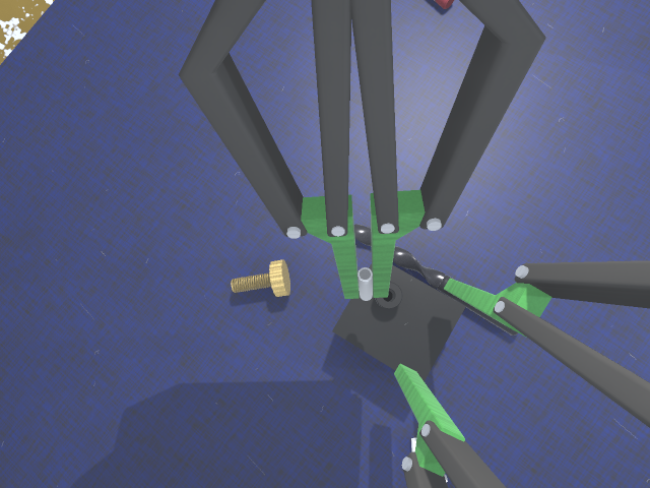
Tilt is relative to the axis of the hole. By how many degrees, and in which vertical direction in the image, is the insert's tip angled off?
14.8° down
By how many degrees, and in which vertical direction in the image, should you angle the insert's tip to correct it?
14.8° up
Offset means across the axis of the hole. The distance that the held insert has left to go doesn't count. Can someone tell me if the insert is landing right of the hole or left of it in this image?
It's landing left of it.
